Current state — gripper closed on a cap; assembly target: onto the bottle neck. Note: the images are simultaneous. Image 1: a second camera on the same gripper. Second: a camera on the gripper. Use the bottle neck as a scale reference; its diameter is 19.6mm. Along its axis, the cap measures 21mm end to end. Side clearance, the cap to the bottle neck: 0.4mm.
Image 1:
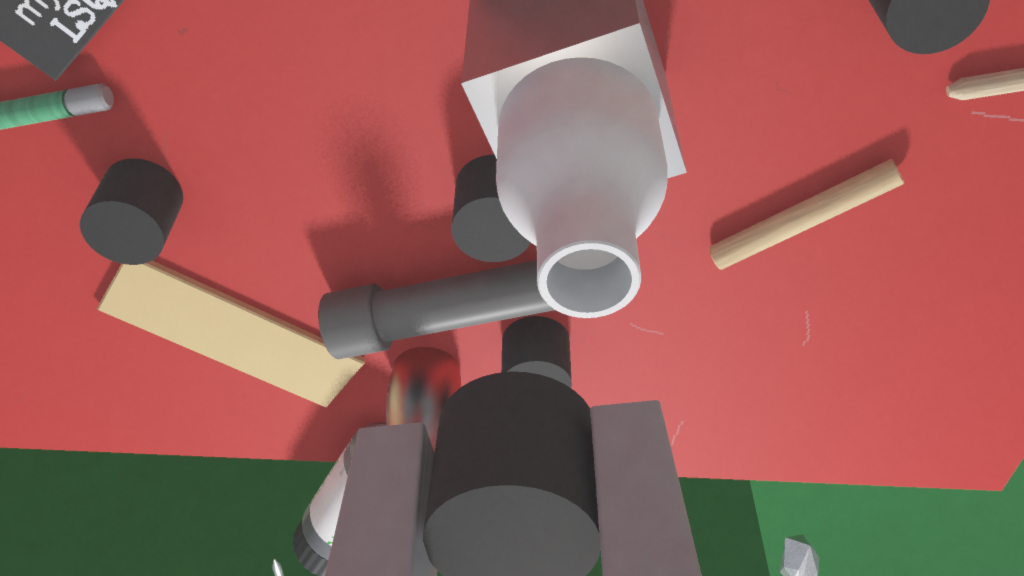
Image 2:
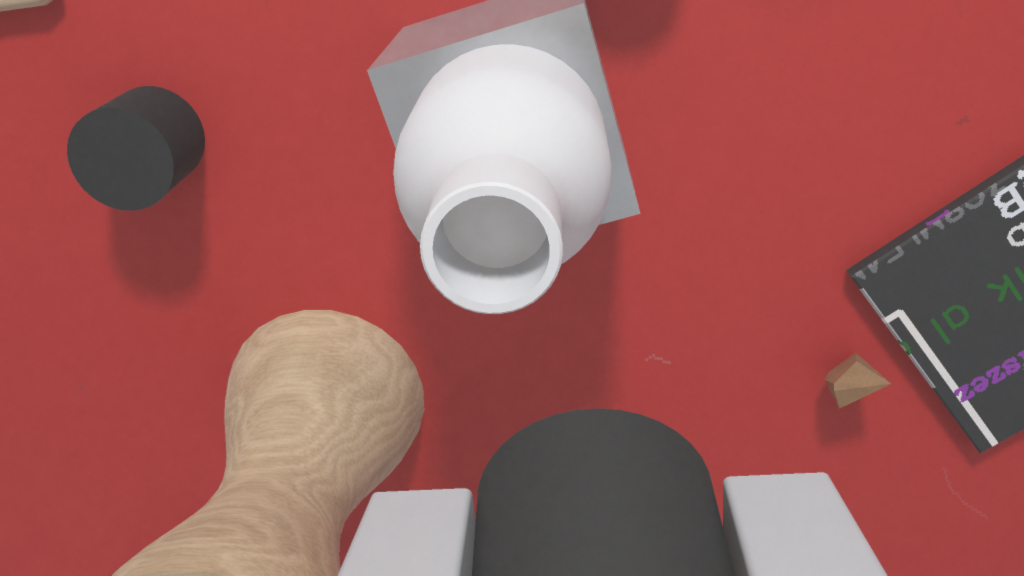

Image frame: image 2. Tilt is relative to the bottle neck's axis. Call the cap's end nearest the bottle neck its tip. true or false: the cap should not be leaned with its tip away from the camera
false

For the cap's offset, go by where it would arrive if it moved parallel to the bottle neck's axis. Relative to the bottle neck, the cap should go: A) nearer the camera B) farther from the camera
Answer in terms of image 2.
A

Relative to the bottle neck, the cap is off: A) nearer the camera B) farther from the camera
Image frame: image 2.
B
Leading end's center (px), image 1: (517, 428)
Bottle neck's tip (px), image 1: (589, 281)
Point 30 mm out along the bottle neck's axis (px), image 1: (598, 402)
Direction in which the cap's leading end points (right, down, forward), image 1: [0.04, -0.60, 0.80]
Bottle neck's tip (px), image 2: (491, 251)
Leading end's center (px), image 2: (594, 501)
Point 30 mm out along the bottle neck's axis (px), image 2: (475, 357)
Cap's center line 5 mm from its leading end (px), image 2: (597, 537)
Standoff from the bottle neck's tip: 42.5 mm
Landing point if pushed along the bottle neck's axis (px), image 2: (582, 313)
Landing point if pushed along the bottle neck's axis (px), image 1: (518, 247)

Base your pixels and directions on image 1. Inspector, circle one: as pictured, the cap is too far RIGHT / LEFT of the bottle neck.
Left

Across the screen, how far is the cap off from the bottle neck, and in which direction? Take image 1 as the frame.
12.8 mm to the left
